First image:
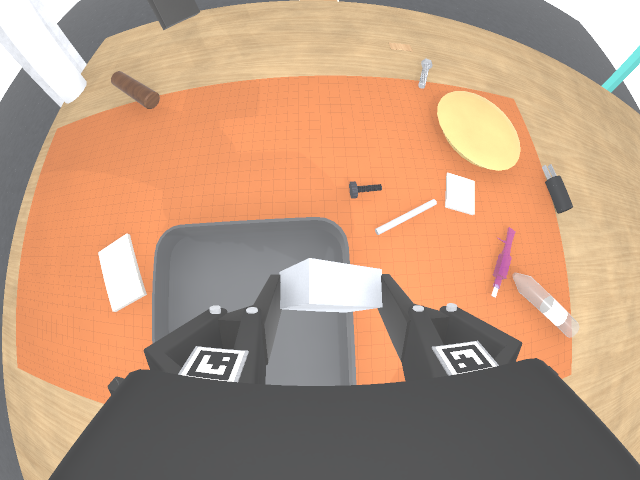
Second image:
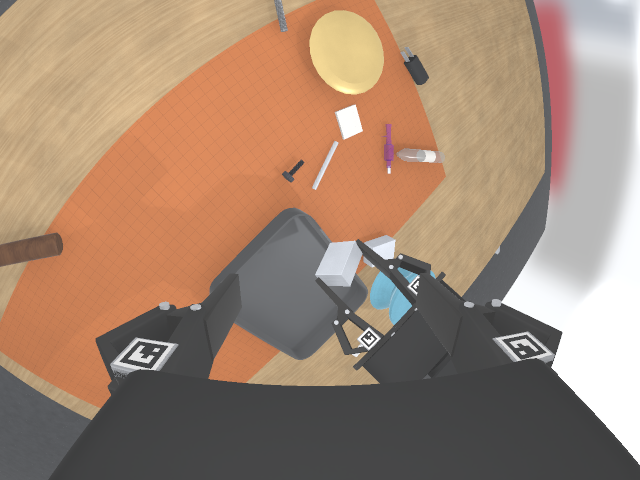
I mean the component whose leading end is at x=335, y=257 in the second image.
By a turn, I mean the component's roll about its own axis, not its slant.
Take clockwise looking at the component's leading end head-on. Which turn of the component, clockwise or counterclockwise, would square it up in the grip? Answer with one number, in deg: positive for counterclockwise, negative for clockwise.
-31
